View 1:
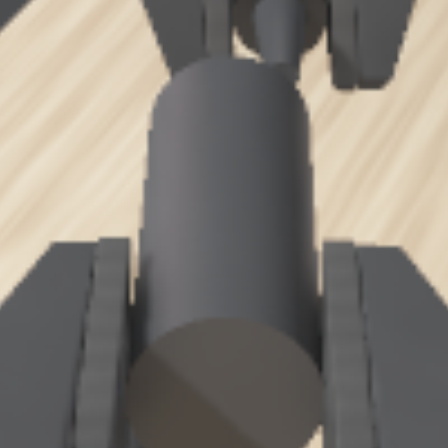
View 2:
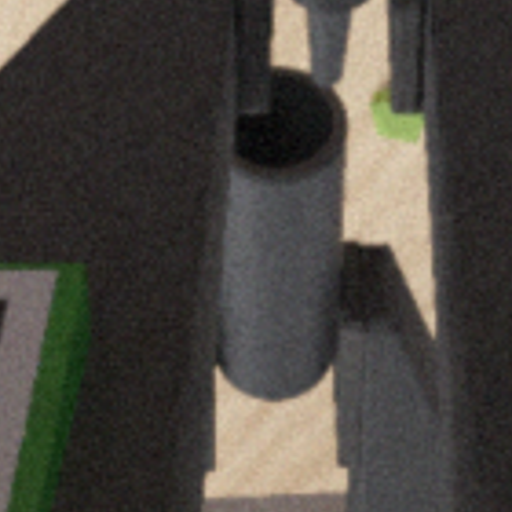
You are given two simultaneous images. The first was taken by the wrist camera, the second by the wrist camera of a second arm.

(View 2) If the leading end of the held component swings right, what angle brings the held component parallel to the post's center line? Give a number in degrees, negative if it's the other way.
0

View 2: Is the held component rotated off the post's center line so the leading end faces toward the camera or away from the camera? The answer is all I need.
Toward

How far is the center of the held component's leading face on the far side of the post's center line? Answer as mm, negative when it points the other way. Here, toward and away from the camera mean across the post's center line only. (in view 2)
0.5
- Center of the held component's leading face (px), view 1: (230, 125)
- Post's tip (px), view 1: (282, 77)
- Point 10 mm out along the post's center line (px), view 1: (284, 149)
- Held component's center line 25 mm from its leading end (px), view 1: (225, 354)
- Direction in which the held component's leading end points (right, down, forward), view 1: [-0.02, -0.48, 0.88]
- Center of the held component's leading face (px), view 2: (277, 120)
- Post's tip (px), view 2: (326, 73)
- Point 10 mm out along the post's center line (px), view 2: (323, 165)
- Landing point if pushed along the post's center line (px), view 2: (277, 67)
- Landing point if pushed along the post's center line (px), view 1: (230, 86)
